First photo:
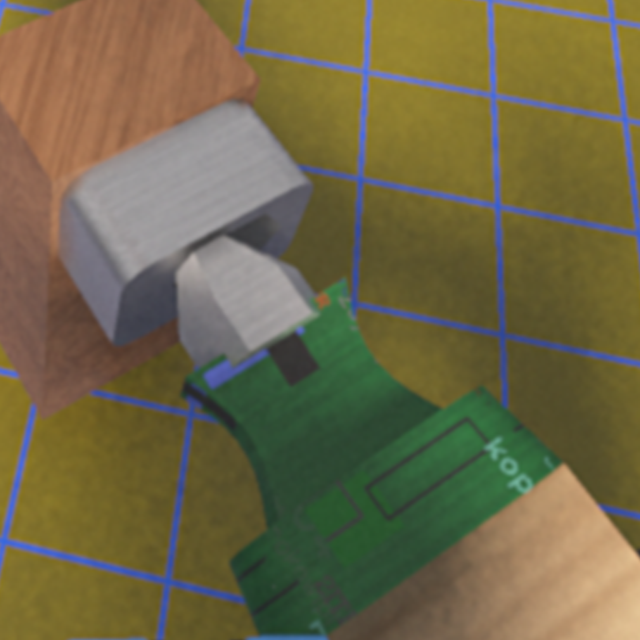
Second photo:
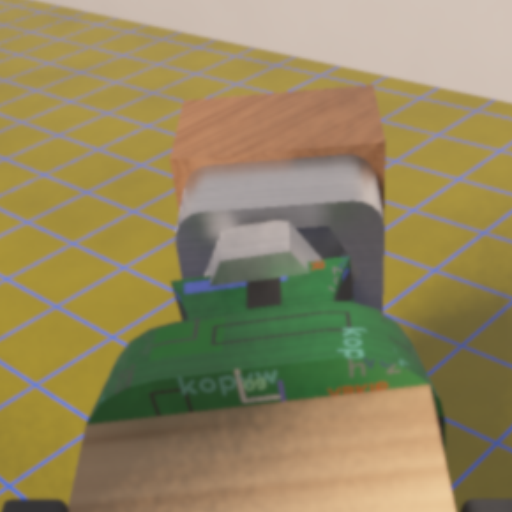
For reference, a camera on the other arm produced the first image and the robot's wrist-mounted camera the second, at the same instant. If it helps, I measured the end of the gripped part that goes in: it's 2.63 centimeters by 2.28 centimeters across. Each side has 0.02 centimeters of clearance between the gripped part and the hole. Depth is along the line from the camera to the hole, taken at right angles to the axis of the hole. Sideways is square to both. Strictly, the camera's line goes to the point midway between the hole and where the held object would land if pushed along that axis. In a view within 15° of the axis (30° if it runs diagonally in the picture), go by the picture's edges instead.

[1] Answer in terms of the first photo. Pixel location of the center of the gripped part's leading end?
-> (205, 255)

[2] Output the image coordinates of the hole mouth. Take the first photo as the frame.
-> (228, 255)

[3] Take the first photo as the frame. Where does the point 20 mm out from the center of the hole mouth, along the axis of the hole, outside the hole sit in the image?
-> (289, 341)

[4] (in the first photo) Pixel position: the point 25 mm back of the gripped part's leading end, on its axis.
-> (285, 370)

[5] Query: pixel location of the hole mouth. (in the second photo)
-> (299, 276)

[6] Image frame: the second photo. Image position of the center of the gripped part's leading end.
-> (264, 246)

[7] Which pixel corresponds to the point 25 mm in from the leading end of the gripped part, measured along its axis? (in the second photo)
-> (264, 318)

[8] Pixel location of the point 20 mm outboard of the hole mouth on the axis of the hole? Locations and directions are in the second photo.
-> (300, 329)

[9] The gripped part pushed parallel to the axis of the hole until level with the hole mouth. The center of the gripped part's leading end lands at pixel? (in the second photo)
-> (264, 245)

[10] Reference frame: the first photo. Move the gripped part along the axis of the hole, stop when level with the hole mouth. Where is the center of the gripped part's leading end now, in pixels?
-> (204, 253)

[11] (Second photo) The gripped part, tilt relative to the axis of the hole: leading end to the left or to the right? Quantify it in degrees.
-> 1° left

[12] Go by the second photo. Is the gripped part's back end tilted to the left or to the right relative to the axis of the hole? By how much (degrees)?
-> 1° right

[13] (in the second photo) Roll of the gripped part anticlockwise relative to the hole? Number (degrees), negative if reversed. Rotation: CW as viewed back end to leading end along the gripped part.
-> 4

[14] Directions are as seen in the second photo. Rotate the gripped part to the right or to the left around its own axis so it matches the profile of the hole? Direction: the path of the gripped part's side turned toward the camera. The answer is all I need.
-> Right

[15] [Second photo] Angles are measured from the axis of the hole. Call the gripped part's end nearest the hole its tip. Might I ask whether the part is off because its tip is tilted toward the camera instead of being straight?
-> Yes

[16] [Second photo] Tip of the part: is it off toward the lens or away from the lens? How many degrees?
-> Toward the lens, 3°

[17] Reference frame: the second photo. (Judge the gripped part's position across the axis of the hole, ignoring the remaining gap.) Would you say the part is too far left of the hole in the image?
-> Yes

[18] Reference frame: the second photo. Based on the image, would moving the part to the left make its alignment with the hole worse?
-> Yes

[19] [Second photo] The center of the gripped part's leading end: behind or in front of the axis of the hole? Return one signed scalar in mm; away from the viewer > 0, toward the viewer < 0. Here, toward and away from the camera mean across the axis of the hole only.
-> -7.5

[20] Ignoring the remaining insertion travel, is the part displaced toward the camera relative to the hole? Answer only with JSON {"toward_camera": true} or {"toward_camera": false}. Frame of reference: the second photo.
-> {"toward_camera": true}

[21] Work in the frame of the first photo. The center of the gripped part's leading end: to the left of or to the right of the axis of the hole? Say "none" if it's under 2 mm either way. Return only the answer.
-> Left
